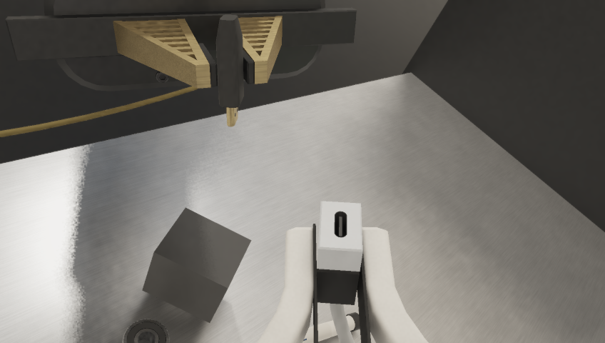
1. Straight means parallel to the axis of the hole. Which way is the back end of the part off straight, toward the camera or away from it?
Away from the camera, by 11°.
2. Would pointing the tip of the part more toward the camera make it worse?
Yes
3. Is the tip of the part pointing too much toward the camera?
Yes
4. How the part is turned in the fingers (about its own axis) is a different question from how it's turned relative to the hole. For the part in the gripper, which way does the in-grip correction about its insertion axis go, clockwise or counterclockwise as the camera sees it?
counterclockwise
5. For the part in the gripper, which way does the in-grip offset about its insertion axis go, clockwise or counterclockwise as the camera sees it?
clockwise
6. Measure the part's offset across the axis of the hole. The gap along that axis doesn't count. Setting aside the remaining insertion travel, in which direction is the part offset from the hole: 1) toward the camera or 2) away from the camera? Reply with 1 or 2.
2
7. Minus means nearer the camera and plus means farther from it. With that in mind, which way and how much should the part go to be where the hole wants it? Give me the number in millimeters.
-44.7 mm
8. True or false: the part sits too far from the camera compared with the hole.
True
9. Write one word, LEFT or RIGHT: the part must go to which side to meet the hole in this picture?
RIGHT
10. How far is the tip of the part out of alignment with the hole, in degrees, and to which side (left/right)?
2 degrees, left
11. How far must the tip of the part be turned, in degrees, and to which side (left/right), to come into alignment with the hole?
2 degrees, right
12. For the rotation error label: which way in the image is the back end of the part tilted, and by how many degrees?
Right, 2°
